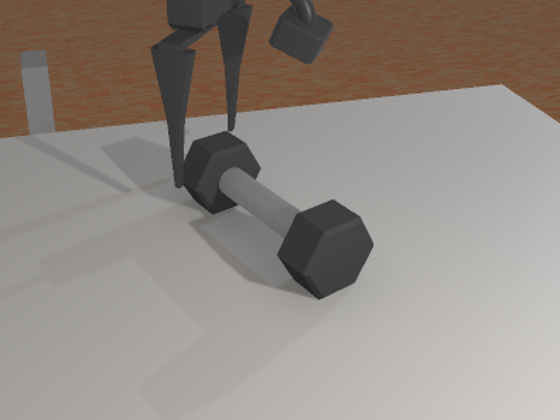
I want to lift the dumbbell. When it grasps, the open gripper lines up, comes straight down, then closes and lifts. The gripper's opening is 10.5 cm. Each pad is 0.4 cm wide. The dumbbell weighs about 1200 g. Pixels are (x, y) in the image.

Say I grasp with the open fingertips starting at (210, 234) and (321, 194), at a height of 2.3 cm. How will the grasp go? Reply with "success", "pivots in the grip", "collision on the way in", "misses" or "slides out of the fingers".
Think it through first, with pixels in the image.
Way in: clear.
The fingers overlap it by 1.8 cm from their tips.
Width at the pads: 2.3 cm
Once gripped, the pads press on it head-on.
Weight: about 1200 g
Center of mass: (268, 207), 0.0 cm horizontally from the middle of where it's gripped
The pads can hold that.
Answer: success
